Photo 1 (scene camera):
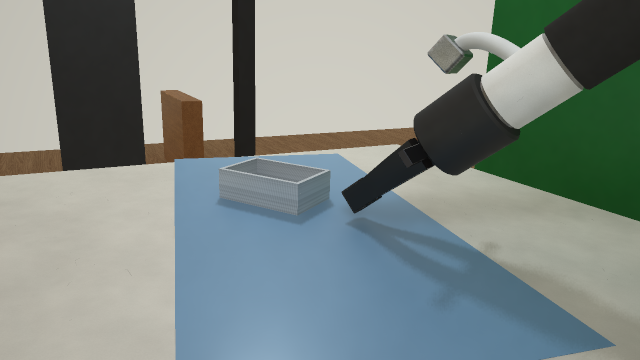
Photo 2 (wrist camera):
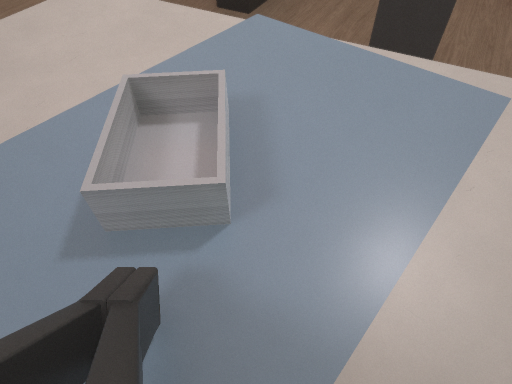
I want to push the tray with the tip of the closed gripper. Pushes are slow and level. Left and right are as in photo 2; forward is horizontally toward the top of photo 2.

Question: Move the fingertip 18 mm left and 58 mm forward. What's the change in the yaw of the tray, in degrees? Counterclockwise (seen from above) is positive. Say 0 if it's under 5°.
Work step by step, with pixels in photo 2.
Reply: The push goes from (138, 295) to (129, 186).
In photo 2, it goes mostly up.
The center of mass is at (172, 147). Projected to the push's height, it's at (171, 142).
The push's line passes left of the center of mass.
Pushing up, left of the center of mass, turns it clockwise.
Answer: -11
